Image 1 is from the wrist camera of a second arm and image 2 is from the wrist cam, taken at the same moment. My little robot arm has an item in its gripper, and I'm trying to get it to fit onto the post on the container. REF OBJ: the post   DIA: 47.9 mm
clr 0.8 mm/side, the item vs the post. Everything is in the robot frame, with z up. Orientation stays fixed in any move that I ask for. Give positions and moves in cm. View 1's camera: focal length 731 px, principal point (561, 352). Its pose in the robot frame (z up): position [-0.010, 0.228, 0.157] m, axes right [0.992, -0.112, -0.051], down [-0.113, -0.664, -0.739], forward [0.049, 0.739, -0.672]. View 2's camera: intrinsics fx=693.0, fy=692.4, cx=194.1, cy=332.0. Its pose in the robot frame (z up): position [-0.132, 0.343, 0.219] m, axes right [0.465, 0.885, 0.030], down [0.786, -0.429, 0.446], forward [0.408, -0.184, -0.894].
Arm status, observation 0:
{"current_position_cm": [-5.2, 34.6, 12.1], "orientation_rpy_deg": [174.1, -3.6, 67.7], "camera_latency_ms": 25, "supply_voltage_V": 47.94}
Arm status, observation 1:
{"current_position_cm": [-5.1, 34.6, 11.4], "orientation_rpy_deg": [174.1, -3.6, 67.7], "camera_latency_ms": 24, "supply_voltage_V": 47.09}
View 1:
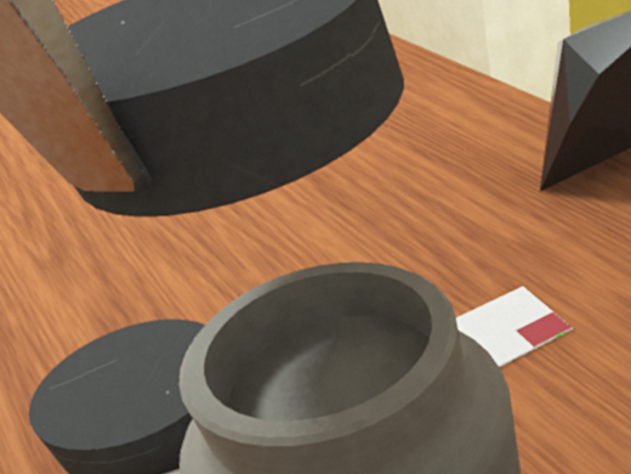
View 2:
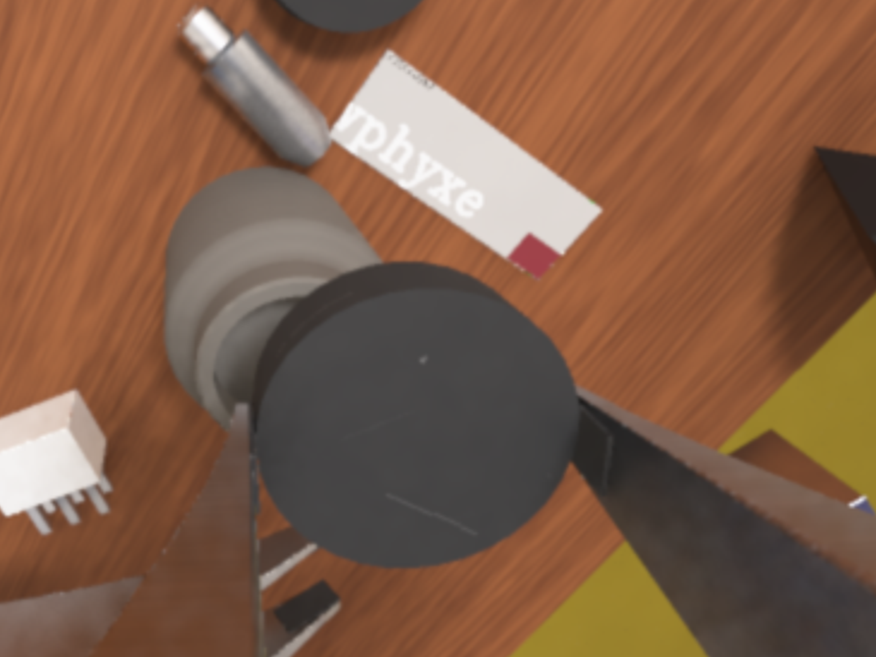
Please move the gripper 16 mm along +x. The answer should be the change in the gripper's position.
[1.6, 0.0, 0.0]

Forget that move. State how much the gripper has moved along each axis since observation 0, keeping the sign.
[0.1, 0.0, -0.7]

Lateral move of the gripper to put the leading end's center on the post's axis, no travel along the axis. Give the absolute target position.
[-4.5, 32.9, 11.4]
